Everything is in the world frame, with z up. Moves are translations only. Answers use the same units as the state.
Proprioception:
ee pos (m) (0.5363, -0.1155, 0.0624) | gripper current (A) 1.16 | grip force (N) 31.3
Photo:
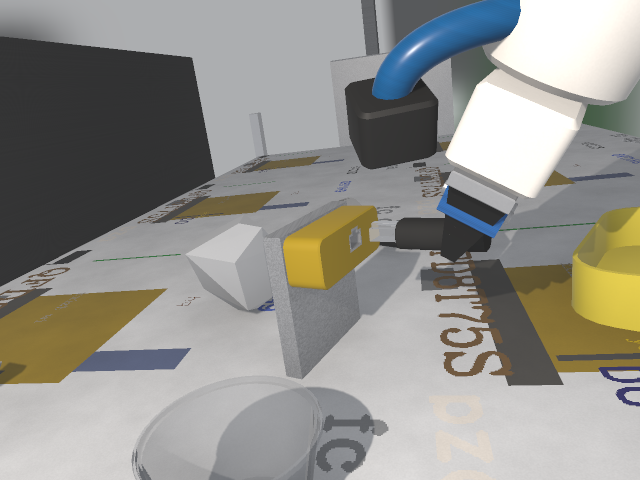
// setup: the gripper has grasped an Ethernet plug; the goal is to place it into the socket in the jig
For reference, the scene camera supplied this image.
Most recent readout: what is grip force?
31.3 N
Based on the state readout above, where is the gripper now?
(0.5363, -0.1155, 0.0624)
